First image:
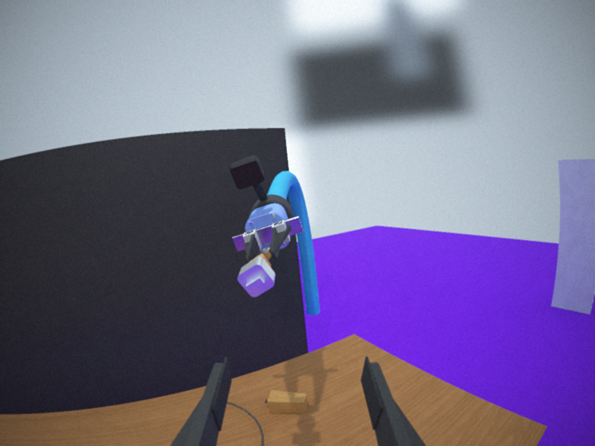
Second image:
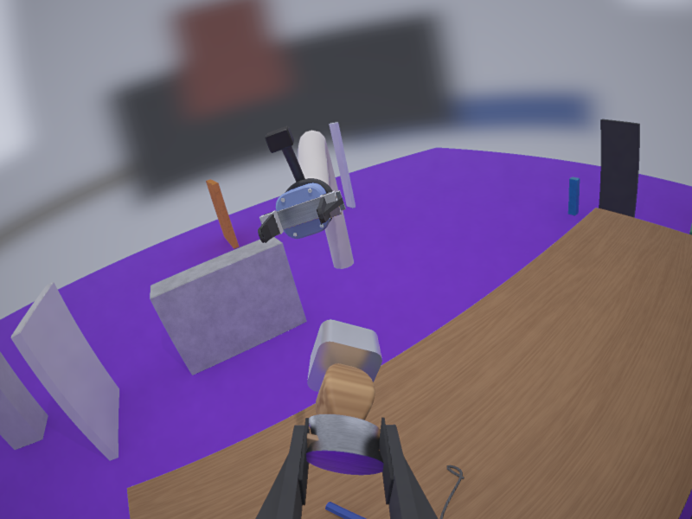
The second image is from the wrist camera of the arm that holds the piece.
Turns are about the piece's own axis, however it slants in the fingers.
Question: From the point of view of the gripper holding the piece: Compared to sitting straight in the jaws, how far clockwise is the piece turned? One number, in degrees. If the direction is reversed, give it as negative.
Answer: +17
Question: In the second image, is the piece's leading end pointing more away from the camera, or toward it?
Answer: away
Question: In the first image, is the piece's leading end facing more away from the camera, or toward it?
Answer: toward
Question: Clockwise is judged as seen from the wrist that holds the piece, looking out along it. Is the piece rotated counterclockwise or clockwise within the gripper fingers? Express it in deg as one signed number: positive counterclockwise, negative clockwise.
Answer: -17
